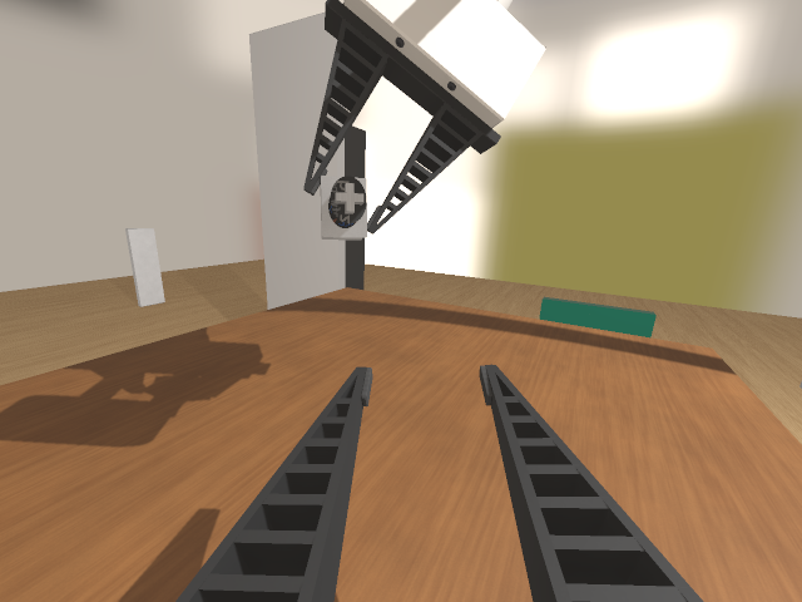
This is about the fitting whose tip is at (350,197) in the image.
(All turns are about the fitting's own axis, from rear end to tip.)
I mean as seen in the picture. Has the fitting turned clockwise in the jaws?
No
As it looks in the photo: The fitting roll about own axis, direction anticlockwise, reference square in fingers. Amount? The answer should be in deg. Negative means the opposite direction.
31
